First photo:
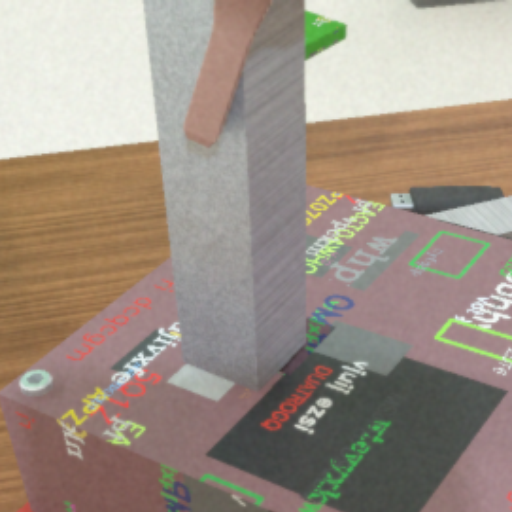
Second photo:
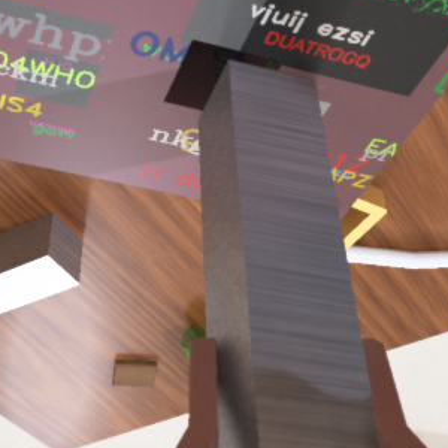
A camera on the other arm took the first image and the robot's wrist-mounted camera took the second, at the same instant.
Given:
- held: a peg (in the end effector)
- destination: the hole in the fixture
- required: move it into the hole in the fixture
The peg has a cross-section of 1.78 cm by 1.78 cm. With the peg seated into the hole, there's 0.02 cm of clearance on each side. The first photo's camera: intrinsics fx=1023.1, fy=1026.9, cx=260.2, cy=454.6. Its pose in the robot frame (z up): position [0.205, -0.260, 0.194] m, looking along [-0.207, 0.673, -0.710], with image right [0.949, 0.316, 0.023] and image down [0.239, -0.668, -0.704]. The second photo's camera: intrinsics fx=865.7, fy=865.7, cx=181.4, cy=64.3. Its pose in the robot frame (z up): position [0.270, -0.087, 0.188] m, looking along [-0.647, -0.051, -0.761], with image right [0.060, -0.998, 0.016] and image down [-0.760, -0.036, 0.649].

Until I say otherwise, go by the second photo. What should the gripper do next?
Move the peg 6 mm left and 5 mm closer to the camera. Then slide it straight in.
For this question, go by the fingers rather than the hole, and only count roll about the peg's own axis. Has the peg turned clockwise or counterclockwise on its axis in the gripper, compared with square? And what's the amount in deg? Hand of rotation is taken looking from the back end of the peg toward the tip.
clockwise, 19°
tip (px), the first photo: (245, 352)
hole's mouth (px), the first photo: (275, 337)
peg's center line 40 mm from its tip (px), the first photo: (234, 168)
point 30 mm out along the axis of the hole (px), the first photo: (268, 203)
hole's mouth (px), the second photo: (221, 82)
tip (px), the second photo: (255, 100)
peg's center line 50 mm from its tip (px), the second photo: (280, 333)
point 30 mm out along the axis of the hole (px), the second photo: (225, 211)
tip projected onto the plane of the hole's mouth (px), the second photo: (255, 98)
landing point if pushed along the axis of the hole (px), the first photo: (245, 354)
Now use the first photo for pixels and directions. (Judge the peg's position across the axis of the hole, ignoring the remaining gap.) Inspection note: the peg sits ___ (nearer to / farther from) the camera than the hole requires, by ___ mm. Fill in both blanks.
Nearer to, 5 mm
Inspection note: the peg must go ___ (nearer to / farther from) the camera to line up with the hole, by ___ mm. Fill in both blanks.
Farther from, 5 mm
